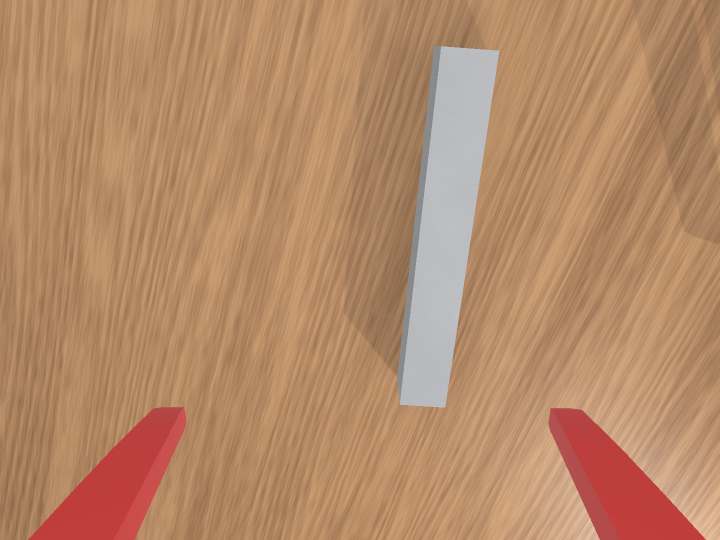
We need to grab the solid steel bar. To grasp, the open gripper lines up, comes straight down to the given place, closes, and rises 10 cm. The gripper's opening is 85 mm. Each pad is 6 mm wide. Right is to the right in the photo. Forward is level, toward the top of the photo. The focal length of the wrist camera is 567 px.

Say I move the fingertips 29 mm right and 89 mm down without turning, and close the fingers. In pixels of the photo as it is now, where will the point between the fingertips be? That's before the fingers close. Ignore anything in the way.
[443, 272]

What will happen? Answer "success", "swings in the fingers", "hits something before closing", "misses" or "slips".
success

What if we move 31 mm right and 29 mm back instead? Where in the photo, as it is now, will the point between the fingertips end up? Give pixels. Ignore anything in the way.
[490, 513]

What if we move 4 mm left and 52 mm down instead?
[355, 316]

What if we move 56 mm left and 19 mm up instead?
[90, 471]

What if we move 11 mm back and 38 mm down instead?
[366, 369]
